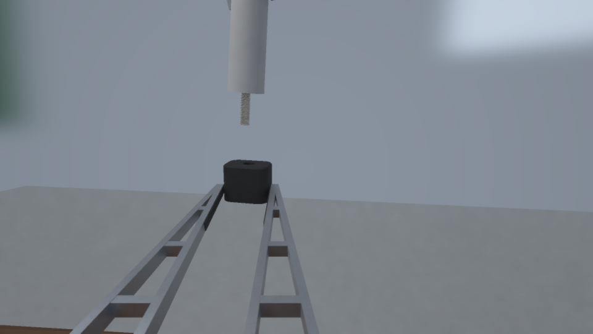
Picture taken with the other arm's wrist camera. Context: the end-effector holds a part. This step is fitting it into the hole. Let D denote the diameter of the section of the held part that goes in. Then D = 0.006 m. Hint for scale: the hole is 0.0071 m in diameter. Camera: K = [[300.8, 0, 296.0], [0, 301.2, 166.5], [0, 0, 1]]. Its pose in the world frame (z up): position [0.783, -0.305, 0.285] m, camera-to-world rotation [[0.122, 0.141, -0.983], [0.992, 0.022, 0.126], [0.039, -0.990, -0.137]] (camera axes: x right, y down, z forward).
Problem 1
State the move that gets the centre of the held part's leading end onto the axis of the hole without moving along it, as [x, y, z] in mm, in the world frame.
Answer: [-0.2, 2.3, 0.1]
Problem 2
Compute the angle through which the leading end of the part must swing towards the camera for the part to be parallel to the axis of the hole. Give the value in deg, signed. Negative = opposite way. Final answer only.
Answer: 3
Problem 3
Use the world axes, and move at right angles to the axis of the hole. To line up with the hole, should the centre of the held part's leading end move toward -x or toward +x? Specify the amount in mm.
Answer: Unclear from this view: somewhere between 10.0 mm -x and 2.0 mm +x. A closer look or another angle would help.
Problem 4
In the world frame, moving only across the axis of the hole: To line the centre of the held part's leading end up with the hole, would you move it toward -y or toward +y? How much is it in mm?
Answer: +y, 2.3 mm
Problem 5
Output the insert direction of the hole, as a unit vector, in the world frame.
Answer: [-0.10, 0.03, -0.99]
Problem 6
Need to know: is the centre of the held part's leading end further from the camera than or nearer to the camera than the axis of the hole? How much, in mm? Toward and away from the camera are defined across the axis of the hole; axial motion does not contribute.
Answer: Can't tell exactly from this view: somewhere between 7.0 mm nearer and 5.0 mm further. A closer look or another angle would help.
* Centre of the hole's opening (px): (249, 163)
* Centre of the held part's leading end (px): (244, 124)
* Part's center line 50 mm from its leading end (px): (248, 33)
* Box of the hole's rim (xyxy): [243, 161, 254, 164]
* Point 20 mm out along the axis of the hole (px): (248, 130)
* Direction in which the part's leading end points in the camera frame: [-0.09, 0.96, 0.27]
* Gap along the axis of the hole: 23.6 mm
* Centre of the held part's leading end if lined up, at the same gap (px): (248, 124)
